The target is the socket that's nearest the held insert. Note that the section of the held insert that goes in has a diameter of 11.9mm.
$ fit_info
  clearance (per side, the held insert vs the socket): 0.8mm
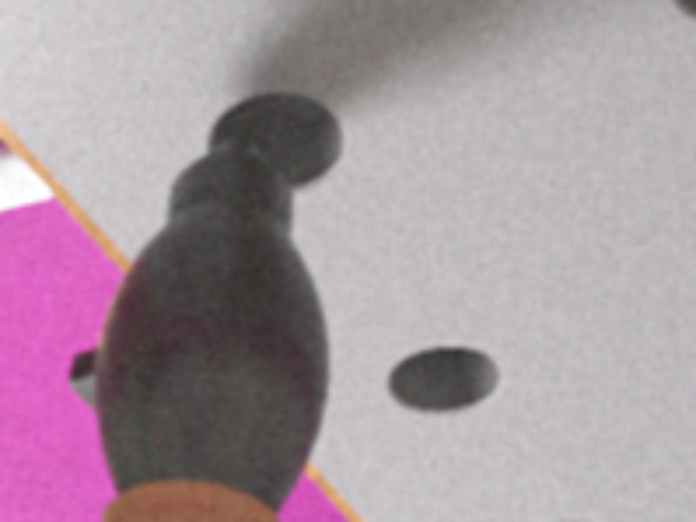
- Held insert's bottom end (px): (235, 161)
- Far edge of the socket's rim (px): (276, 192)
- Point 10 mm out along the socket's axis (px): (277, 217)
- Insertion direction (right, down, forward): [0.06, -0.76, 0.65]
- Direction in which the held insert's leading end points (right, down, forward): [0.13, -0.73, 0.67]
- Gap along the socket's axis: 4.8 mm
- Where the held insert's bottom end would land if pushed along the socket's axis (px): (236, 127)
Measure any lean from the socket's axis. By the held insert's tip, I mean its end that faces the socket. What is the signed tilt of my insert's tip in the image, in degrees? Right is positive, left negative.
3.6°
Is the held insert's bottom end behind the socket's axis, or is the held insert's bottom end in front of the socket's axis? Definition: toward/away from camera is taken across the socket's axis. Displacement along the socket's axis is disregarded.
In front
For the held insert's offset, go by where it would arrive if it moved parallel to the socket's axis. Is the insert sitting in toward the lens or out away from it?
in
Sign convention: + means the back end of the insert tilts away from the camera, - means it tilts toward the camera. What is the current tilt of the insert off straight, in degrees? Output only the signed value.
-2.0
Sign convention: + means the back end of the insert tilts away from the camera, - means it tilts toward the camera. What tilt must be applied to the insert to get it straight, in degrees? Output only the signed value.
+2.0
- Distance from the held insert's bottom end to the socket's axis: 4.8 mm
